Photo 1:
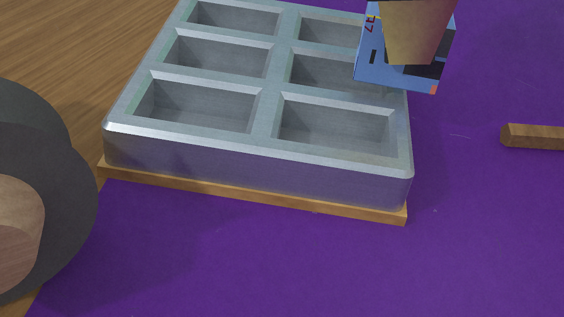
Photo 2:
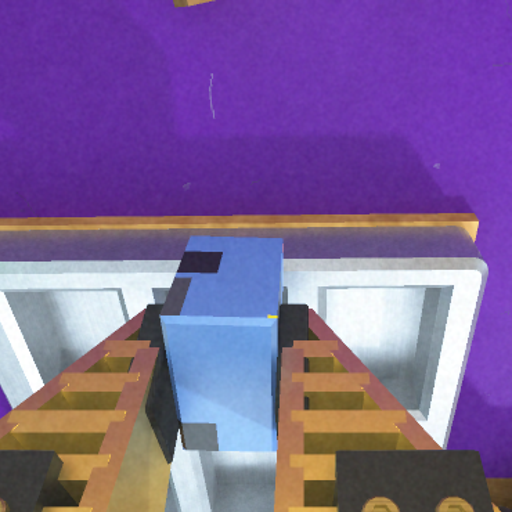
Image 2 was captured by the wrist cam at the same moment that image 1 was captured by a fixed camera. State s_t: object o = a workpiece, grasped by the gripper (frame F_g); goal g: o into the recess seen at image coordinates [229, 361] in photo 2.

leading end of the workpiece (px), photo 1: (393,77)
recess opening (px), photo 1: (339,71)
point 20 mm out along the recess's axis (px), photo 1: (349,23)
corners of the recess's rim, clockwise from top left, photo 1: (295,49), (386,63), (388,96), (288,80)
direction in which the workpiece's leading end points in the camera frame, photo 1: [-0.11, 0.77, 0.62]
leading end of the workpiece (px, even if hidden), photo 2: (240,301)
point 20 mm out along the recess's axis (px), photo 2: (217,426)
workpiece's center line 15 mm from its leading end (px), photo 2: (232,347)
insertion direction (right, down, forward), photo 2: [0.00, -0.61, 0.80]
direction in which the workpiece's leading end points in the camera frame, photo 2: [0.00, -0.61, 0.80]
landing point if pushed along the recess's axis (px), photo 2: (242,291)
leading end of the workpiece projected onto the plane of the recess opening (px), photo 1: (390,86)

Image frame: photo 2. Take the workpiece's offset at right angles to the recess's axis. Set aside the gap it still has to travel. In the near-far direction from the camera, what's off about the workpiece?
It's too near the camera.

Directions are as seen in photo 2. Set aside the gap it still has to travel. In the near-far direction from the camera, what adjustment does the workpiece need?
Move it farther from the camera.

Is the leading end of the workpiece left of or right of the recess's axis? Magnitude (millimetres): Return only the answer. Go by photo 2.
0.2 mm right

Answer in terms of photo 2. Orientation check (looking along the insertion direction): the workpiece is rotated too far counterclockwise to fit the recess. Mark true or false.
False

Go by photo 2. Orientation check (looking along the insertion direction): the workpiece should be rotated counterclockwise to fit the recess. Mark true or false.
True

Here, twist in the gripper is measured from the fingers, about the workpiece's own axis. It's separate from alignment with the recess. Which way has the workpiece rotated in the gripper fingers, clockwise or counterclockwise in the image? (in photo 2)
Clockwise

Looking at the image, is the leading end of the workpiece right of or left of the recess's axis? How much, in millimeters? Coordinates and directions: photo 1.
20.0 mm right

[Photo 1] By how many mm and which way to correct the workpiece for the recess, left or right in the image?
20.0 mm left
